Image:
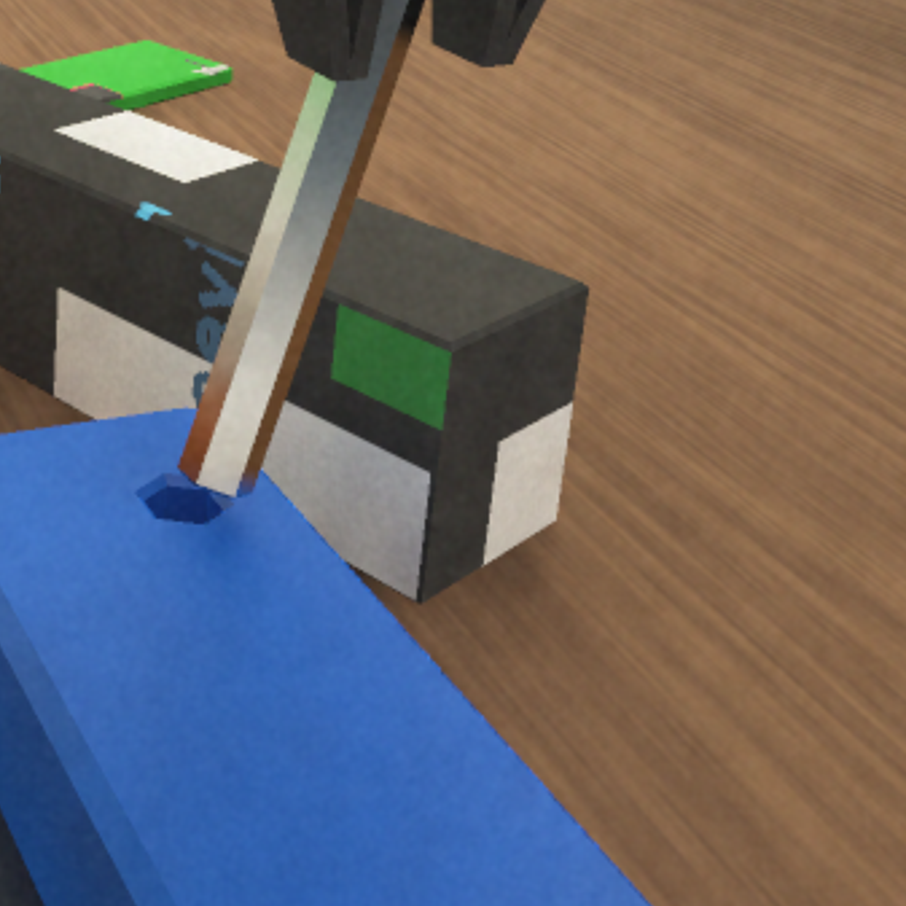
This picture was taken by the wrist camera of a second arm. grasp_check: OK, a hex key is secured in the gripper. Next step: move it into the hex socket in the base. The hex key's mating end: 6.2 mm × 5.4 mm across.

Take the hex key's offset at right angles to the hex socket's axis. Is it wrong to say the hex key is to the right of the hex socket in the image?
No
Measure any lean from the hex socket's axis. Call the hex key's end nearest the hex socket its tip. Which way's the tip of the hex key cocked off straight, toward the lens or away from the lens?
Toward
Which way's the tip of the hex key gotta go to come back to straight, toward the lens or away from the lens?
Away
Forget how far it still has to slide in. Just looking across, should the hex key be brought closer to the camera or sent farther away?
farther away
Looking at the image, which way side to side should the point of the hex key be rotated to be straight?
Right
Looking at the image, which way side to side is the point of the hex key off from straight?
Left
